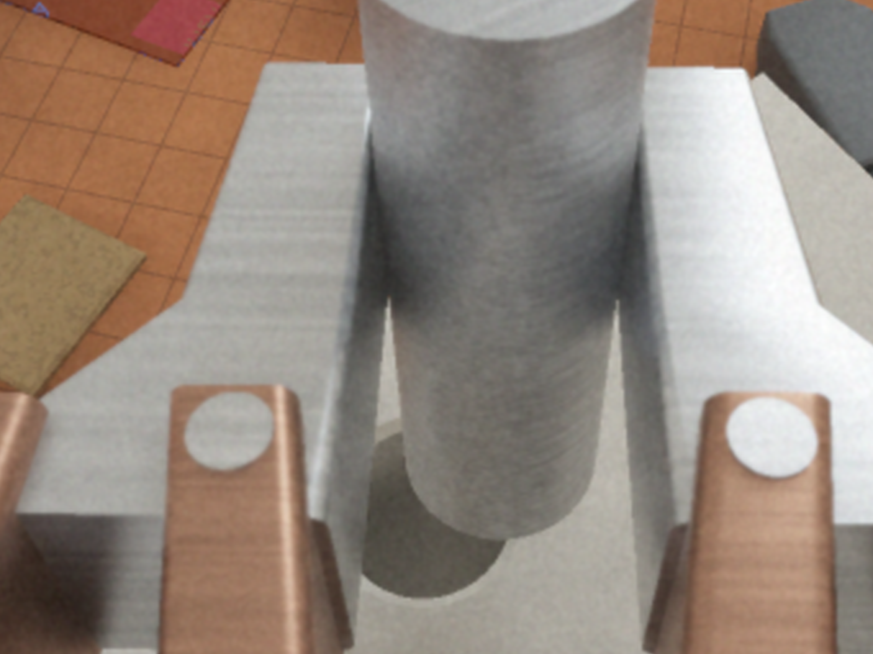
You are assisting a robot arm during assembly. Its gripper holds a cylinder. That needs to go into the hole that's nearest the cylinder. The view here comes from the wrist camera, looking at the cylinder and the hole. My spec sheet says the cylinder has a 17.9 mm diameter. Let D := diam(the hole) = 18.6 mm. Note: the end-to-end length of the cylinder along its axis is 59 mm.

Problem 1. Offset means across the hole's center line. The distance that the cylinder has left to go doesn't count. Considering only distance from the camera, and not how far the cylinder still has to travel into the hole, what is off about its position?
It is too close to the camera

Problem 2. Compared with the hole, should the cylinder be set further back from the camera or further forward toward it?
Further back

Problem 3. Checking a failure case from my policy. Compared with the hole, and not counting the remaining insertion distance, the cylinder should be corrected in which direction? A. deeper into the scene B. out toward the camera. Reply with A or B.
A

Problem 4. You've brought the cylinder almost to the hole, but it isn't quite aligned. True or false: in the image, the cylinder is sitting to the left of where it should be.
False

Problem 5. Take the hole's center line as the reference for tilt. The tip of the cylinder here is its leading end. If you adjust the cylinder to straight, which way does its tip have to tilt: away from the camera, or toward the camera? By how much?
Away from the camera, 9 degrees

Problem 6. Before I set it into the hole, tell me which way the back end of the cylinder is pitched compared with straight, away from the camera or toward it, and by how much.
Away from the camera by 9°

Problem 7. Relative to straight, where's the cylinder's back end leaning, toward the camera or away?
It's leaning away from the camera.
